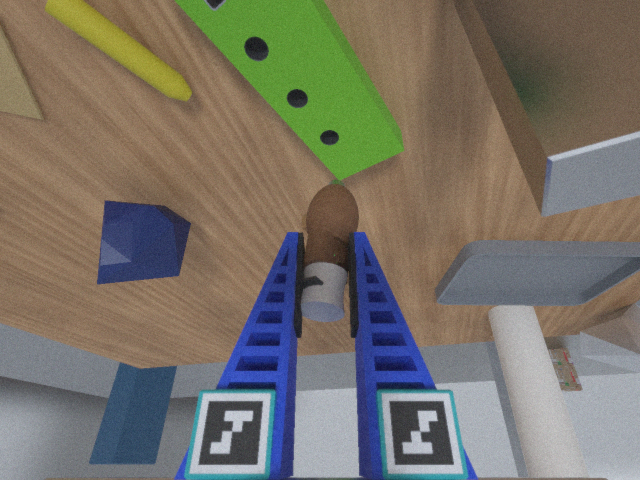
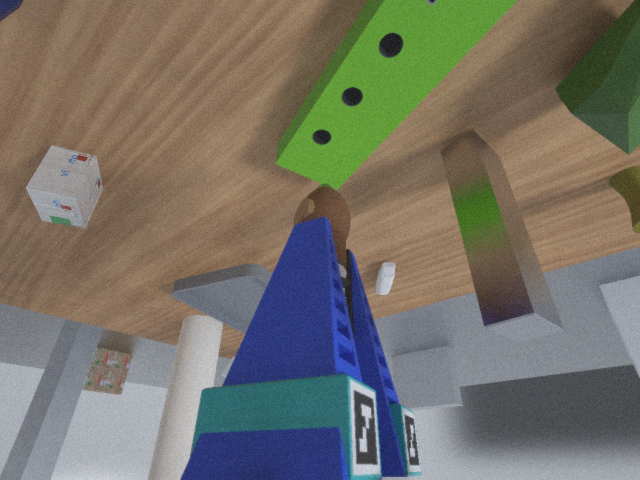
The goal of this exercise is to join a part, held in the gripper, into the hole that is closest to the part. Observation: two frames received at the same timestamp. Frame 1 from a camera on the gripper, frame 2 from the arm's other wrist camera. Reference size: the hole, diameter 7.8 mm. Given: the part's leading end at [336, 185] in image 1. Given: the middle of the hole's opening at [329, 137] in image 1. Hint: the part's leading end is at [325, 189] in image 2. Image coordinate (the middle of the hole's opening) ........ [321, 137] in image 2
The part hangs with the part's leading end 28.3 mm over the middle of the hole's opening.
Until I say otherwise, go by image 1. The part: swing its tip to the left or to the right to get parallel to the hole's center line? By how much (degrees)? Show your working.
Tip at [336, 185]
50 mm back along its center line: [322, 300]
If it were straight, that would be at [339, 304]
The difference has a component of 16.7 px to the left
At about 3.18 px/mm, that's 16.7 / 3.18 = 5.3 mm
Its back end leans asin(5.3 / 50) = 6° that way, so its tip points to the right
Answer: 6 deg left

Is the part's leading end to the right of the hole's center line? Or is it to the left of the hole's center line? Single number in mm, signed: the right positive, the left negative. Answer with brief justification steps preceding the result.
Tip at [336, 185], hole at [329, 137]
Gap along the axis ≈ 28.3 mm
Pushed straight in, it lands at [335, 137]
Its miss has a component of 6.1 px to the right
Scale that way ≈ 2.29 px/mm
Offset = 6.1 / 2.29 = 2.7 mm
Answer: 2.7
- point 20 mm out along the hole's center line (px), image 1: [329, 171]
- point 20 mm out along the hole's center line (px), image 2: [321, 170]
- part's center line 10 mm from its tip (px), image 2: [324, 207]
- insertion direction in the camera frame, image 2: [0.00, -0.85, 0.53]
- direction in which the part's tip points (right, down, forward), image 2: [0.01, -0.78, 0.62]
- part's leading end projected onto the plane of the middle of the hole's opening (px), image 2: [325, 141]
